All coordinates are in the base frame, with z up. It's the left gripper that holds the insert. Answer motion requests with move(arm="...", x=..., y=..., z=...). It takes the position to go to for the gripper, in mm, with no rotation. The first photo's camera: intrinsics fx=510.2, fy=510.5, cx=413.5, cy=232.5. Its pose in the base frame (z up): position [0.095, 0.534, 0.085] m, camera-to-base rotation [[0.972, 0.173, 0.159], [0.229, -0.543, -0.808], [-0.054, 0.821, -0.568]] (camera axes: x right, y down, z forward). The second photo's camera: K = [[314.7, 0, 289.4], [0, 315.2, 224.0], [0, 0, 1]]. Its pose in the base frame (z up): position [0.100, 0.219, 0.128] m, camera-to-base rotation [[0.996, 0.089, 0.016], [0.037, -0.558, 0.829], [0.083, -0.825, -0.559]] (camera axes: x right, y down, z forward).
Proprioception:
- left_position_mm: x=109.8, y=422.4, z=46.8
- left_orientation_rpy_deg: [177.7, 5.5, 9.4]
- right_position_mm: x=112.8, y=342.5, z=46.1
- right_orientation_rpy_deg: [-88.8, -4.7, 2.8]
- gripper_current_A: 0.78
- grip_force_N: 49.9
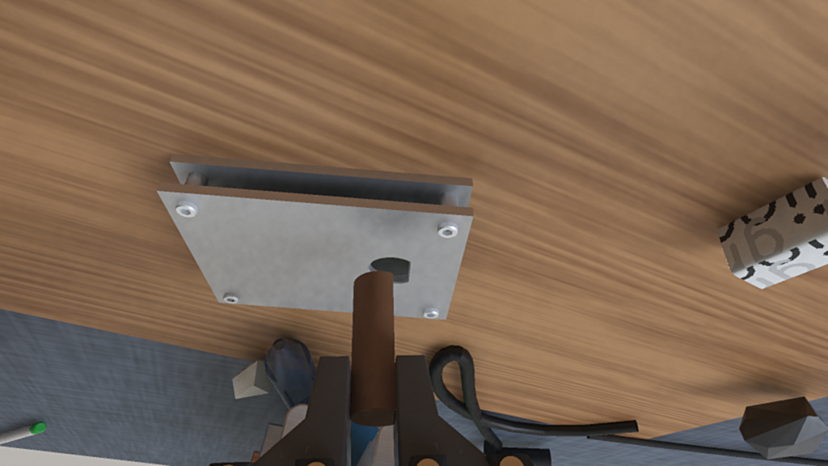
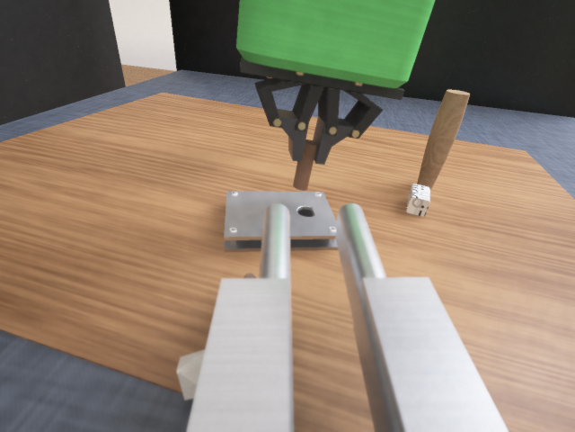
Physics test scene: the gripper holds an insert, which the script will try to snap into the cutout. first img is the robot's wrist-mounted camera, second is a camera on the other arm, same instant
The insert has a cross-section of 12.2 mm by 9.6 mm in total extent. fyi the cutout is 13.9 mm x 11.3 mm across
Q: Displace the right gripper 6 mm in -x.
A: move(arm="right", x=106.8, y=342.5, z=46.1)

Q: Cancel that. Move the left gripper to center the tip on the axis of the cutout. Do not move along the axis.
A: move(arm="left", x=115.3, y=409.3, z=46.8)
